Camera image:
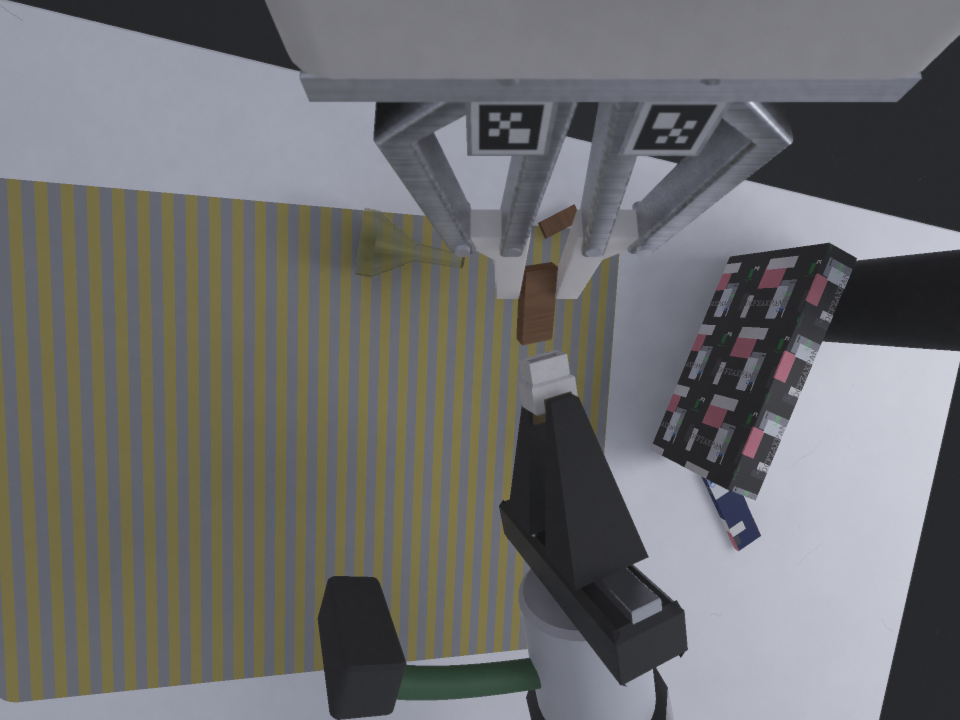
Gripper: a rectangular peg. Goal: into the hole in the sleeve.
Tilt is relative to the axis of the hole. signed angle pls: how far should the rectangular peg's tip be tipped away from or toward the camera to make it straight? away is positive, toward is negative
-18°

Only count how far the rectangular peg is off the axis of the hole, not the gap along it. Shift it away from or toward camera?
Away

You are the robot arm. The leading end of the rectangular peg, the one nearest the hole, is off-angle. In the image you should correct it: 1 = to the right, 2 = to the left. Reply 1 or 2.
1

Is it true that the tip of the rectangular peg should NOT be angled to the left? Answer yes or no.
yes

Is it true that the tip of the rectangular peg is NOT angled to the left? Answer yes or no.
no

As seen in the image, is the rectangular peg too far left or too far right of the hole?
Too far left

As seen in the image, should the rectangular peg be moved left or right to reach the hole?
Right

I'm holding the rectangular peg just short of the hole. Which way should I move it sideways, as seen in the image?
Right.

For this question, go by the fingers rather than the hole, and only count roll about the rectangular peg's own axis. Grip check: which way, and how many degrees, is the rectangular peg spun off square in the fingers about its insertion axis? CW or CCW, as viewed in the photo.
CCW 21°

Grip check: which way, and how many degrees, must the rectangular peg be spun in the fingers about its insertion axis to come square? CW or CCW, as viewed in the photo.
CW 21°
